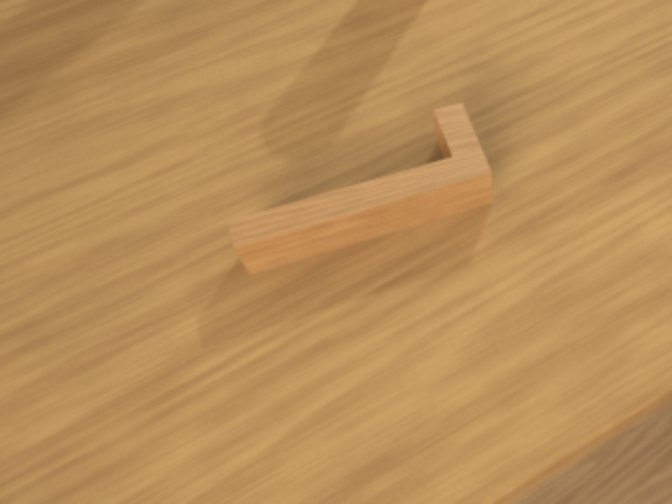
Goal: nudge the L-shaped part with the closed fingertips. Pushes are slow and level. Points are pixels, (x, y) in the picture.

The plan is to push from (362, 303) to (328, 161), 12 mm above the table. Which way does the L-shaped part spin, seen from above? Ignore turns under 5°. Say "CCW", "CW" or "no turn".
CW
